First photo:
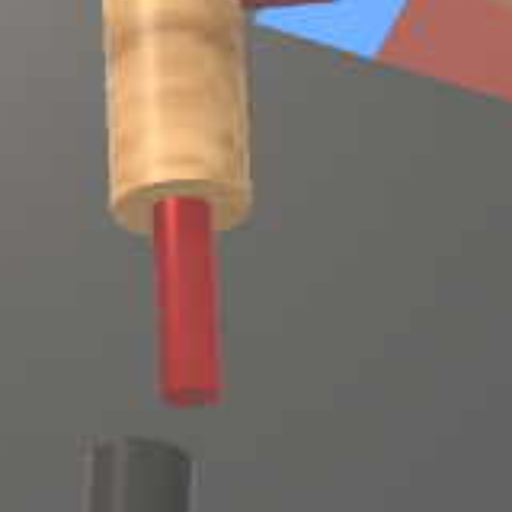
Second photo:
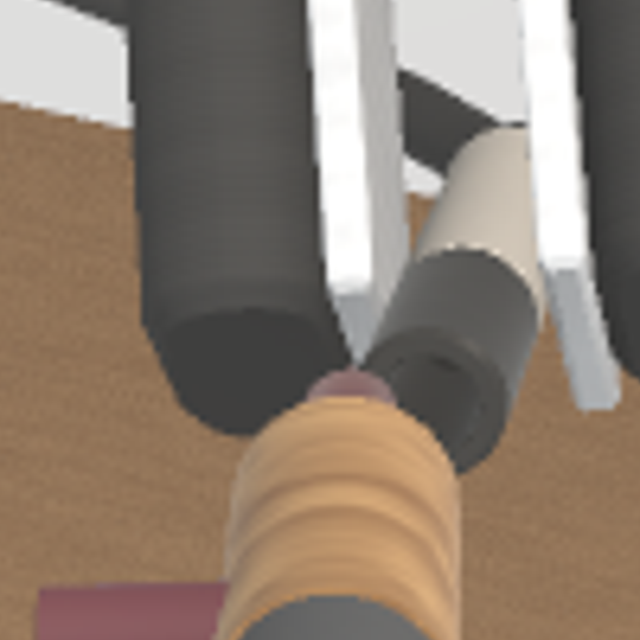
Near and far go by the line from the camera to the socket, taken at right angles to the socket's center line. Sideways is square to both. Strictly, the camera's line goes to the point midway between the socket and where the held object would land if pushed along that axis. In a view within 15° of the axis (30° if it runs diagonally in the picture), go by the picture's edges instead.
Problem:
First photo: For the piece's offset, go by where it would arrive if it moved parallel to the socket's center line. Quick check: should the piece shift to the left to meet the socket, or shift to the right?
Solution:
It should shift to the left.
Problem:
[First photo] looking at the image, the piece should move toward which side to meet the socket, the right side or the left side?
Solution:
the left side
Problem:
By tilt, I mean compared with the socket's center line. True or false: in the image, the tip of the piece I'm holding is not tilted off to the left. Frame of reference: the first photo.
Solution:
True
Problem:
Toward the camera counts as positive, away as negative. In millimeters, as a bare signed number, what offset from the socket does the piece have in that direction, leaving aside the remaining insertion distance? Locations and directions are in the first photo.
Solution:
1.2
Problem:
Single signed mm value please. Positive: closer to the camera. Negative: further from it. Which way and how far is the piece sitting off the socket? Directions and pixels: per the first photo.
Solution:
1.2
